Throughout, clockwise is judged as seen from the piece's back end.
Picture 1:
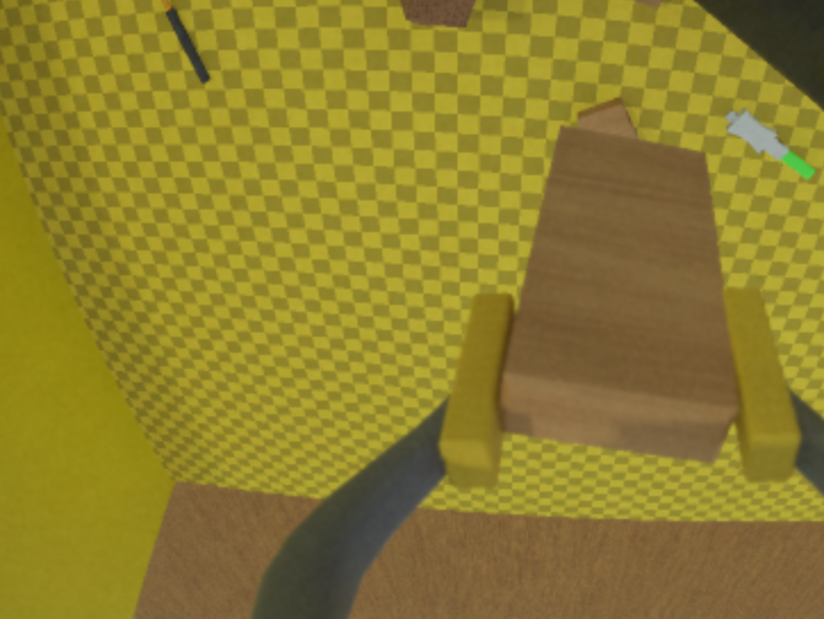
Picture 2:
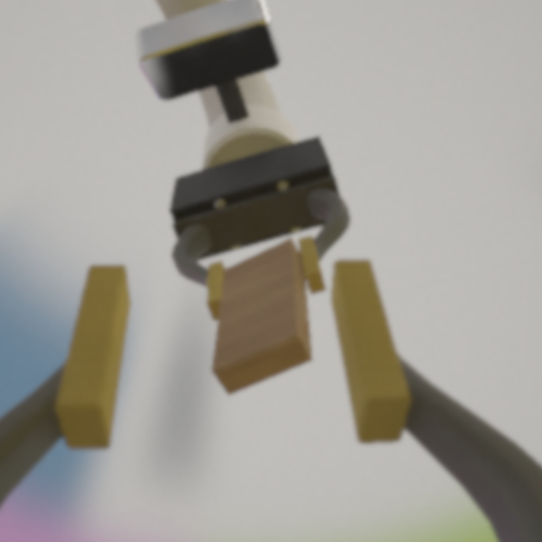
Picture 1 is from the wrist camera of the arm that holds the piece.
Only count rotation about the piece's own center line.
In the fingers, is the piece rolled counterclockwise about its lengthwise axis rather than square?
No
